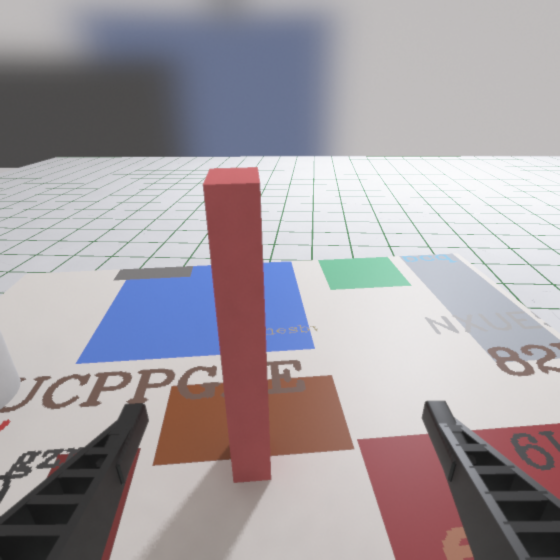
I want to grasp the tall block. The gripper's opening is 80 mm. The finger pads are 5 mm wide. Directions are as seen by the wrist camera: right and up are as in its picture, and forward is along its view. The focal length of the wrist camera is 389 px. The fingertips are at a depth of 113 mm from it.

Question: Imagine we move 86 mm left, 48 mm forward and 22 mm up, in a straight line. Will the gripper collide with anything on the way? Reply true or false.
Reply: true
